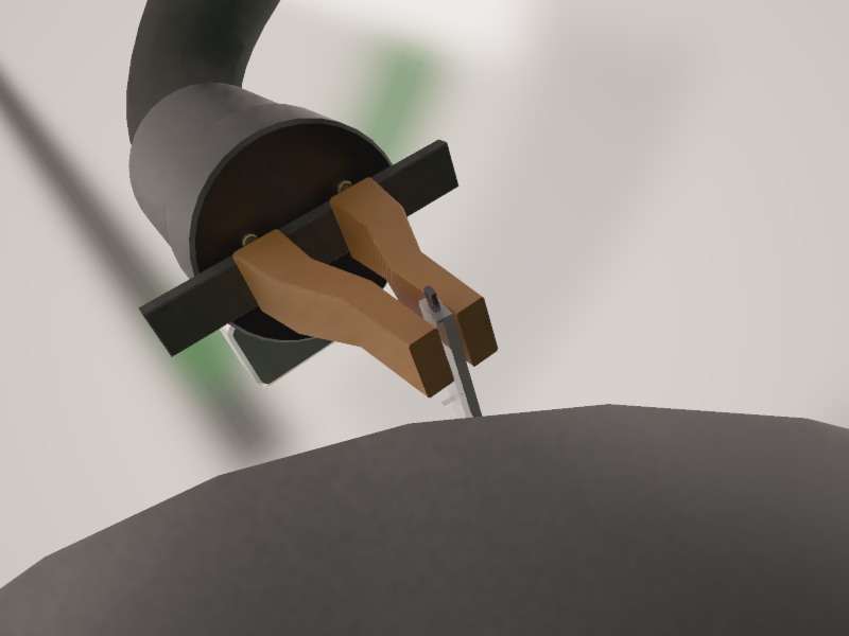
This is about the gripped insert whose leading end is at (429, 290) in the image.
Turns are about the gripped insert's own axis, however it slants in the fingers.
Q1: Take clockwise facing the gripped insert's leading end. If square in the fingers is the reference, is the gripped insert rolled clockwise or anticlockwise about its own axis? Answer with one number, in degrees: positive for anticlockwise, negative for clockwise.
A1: -10
